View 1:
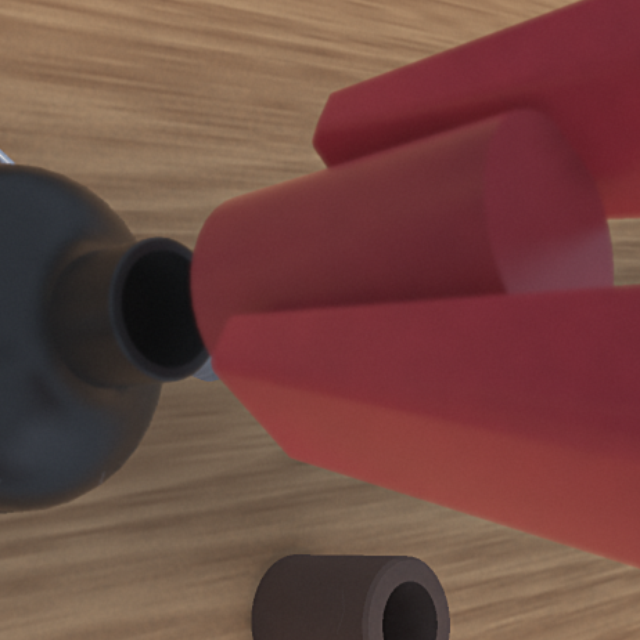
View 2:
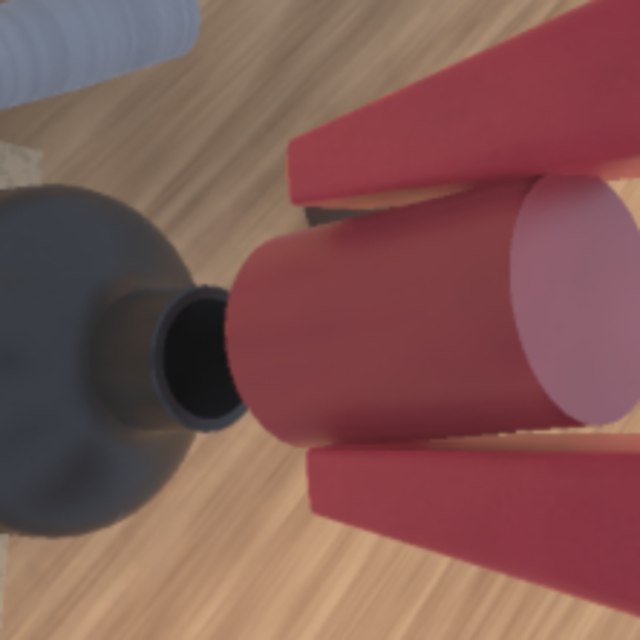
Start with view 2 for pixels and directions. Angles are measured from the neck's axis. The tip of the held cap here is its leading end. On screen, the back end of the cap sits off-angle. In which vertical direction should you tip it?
Down

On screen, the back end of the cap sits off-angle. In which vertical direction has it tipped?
Up

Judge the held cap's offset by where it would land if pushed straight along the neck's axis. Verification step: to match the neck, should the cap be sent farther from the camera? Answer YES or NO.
NO

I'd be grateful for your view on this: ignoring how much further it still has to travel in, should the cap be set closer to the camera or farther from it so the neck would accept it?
closer

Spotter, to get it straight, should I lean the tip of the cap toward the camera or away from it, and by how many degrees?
Away from the camera, 2°

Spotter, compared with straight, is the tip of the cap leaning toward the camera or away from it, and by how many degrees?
Toward the camera, 2°

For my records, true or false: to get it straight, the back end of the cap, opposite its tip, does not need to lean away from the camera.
True

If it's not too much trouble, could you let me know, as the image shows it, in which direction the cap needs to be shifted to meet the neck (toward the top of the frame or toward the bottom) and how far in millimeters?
Toward the bottom of the frame, 1.5 mm

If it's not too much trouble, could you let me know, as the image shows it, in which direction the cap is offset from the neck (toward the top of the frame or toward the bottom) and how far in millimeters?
Toward the top of the frame, 1.5 mm
